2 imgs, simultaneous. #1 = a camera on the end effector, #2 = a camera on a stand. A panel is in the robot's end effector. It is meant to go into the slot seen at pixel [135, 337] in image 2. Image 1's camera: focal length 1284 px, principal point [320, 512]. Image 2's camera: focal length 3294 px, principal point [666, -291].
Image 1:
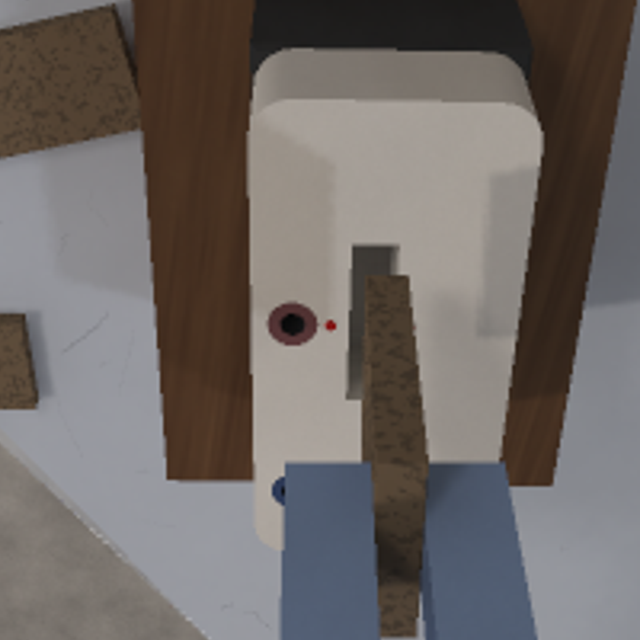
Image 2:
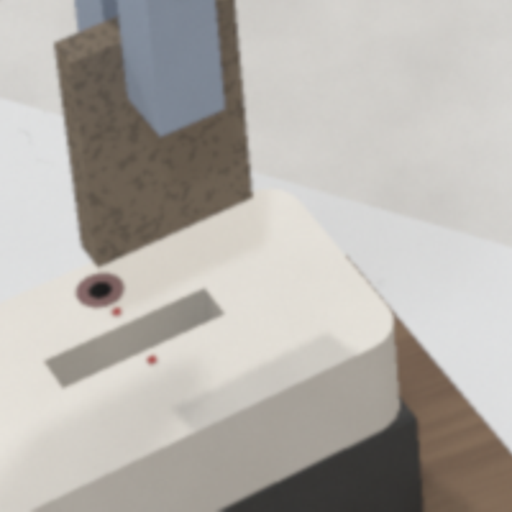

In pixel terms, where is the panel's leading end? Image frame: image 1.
[383, 360]

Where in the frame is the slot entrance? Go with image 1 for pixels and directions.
[371, 325]

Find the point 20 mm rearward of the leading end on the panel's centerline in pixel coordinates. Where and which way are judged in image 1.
[388, 432]

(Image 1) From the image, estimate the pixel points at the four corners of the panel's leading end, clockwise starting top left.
[365, 274], [408, 274], [400, 438], [361, 438]

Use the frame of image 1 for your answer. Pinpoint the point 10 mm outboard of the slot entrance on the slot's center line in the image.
[373, 356]

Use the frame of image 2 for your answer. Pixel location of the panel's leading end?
[167, 222]

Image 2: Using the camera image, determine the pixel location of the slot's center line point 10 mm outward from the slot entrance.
[129, 298]

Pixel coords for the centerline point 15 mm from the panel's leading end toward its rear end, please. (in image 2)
[160, 161]

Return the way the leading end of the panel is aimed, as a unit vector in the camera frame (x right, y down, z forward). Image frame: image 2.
[-0.01, 0.82, 0.57]

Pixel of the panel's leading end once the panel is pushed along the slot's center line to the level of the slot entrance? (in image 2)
[180, 320]

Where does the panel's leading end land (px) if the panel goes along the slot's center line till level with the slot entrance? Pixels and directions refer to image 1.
[378, 283]

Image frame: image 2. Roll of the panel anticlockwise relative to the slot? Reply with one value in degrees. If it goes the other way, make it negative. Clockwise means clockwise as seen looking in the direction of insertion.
+1

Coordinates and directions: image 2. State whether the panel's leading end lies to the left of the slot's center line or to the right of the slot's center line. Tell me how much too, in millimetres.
8.5 mm right

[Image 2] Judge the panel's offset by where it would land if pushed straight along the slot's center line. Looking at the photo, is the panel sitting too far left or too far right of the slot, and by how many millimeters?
Too far right, 8.5 mm

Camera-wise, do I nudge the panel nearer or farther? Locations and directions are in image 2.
nearer

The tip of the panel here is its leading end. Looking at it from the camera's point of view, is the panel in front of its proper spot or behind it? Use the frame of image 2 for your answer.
behind
